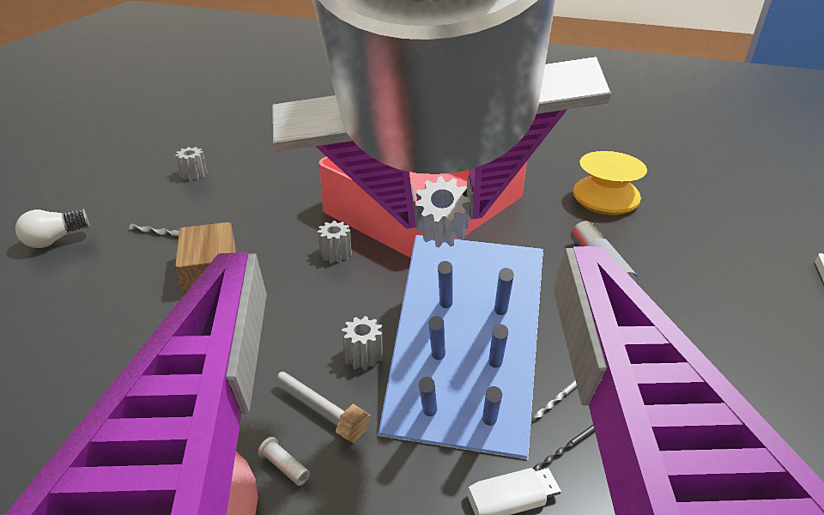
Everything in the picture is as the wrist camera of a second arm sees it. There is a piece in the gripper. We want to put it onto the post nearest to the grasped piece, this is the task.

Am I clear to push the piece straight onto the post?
Yes. It's lined up and straight, so slide it straight on.
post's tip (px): (445, 267)
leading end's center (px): (443, 225)
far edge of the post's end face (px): (444, 260)
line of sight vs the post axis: 28°
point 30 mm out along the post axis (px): (444, 239)
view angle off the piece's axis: 32°
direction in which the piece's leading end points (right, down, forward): [0.07, 0.49, 0.87]
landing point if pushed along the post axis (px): (444, 268)
